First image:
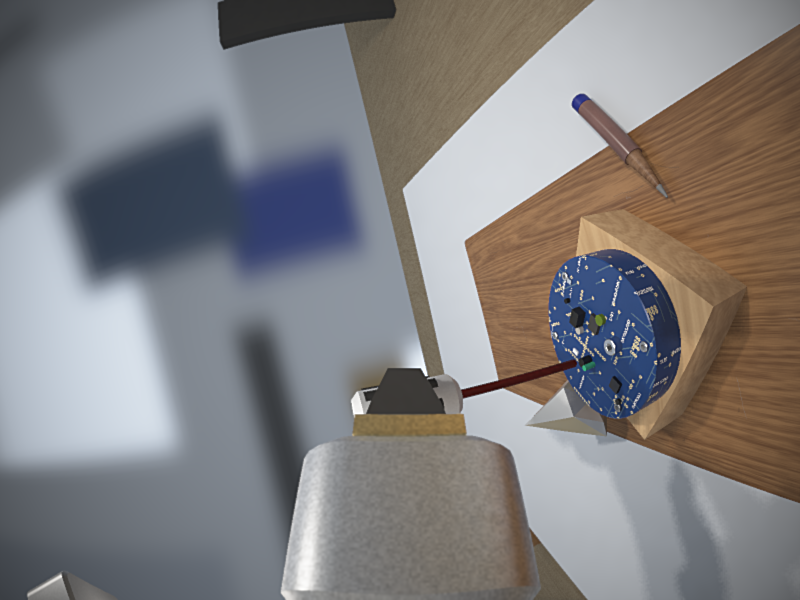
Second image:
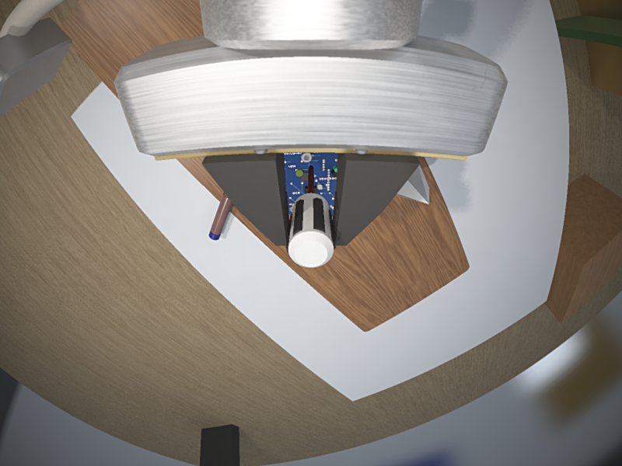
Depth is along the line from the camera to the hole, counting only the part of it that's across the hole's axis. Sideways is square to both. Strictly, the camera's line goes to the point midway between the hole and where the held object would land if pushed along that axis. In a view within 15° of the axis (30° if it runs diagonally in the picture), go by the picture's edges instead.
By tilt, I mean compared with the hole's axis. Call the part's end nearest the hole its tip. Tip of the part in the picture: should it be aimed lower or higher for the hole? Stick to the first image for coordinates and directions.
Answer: higher

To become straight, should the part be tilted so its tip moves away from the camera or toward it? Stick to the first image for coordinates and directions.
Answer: It should be tilted so its tip moves toward the camera.
